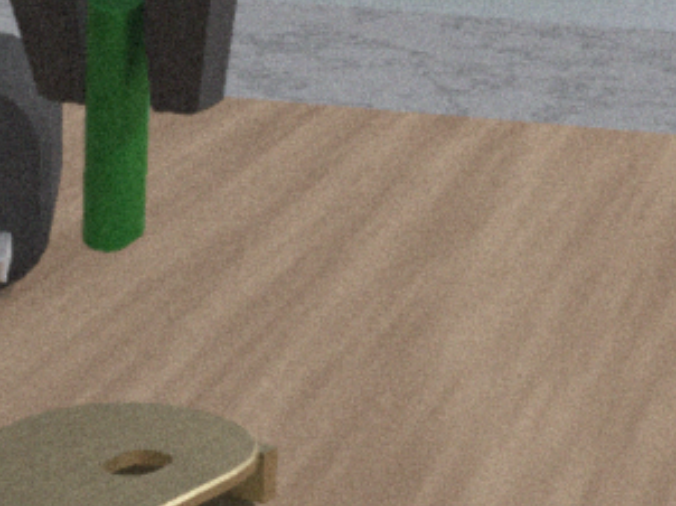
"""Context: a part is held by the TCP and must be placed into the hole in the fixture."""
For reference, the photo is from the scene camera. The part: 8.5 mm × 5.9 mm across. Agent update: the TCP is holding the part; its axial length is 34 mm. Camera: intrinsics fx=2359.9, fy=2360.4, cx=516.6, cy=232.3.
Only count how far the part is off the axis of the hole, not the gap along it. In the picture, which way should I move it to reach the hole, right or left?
right
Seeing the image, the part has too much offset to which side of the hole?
The left
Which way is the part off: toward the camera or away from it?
Away from the camera, 2 mm.
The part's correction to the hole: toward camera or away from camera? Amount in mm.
Toward camera, 2 mm.
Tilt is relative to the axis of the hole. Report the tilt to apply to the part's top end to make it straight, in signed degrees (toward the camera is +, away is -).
-21°
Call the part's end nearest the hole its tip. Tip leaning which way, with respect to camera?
Away from the camera.
